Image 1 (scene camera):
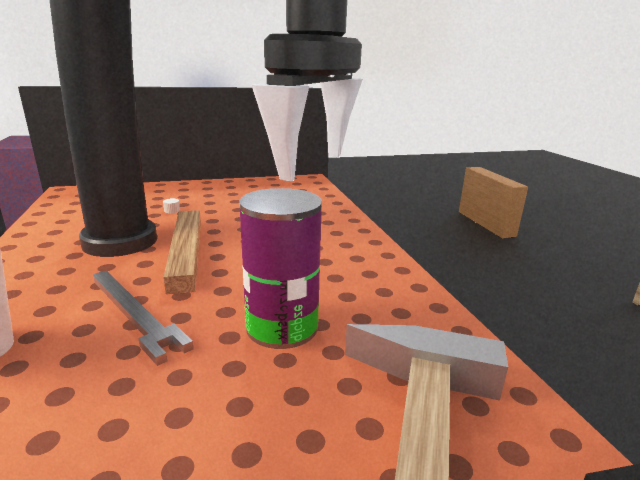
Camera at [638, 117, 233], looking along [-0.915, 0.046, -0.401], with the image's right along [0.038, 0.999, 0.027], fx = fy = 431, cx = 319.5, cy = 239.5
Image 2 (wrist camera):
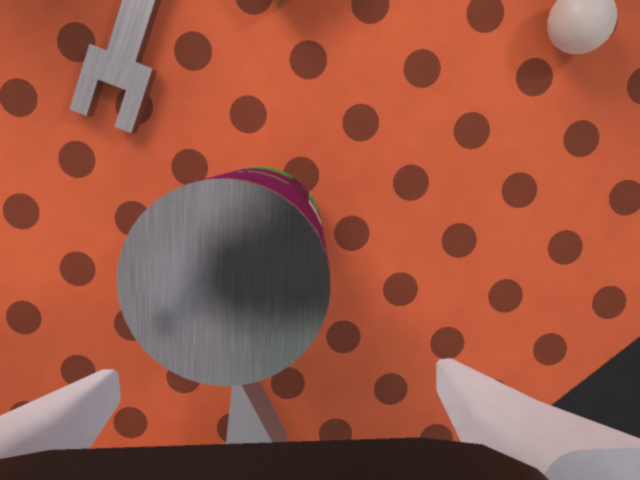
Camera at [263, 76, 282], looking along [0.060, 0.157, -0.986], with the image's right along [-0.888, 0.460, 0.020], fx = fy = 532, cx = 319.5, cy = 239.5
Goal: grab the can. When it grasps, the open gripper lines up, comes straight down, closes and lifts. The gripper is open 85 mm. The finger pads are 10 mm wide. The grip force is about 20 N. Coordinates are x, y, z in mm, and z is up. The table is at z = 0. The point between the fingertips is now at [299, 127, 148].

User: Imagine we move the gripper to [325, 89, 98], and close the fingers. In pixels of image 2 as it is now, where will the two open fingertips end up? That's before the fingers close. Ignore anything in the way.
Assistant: [46, 266] and [288, 259]

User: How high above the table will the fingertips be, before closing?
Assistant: 98 mm

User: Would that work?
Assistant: No

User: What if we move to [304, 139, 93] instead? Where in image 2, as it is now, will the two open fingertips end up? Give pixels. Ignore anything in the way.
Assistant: [176, 355] and [403, 348]

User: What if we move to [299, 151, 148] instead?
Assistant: [165, 459] and [473, 449]
